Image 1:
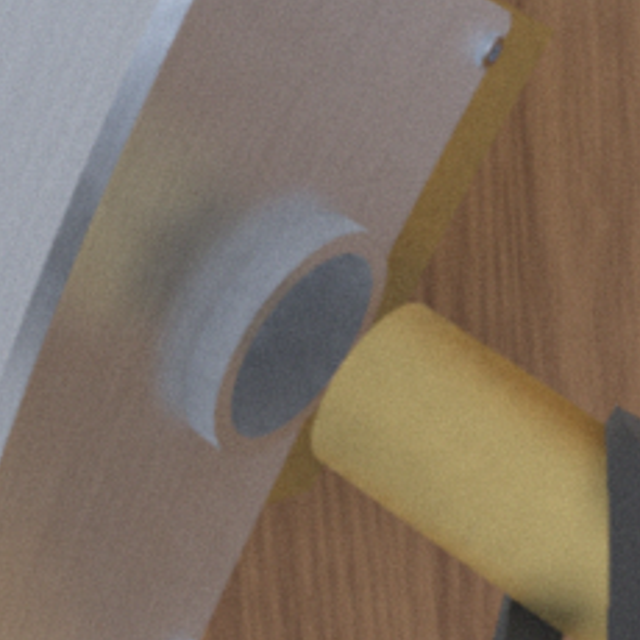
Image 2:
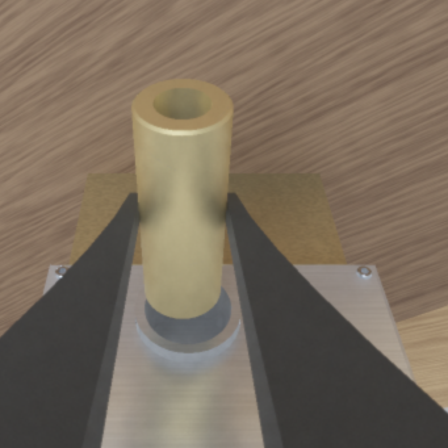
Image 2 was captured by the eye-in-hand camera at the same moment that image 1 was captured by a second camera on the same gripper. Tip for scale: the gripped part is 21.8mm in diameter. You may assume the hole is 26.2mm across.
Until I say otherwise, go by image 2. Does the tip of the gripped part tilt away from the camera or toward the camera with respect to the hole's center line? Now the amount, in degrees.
Away, 1°
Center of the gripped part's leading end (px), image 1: x=372, y=383
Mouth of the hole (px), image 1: x=303, y=347
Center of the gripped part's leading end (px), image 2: x=182, y=286
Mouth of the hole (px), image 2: x=188, y=306
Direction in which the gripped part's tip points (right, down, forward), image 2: [0.00, 0.76, 0.65]
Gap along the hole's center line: 10.7 mm
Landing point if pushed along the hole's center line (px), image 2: x=182, y=309
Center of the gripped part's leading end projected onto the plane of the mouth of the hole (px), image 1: x=304, y=336

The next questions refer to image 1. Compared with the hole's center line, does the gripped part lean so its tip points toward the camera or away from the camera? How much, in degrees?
Away, 1°

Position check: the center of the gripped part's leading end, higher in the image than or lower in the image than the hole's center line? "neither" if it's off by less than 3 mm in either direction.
neither
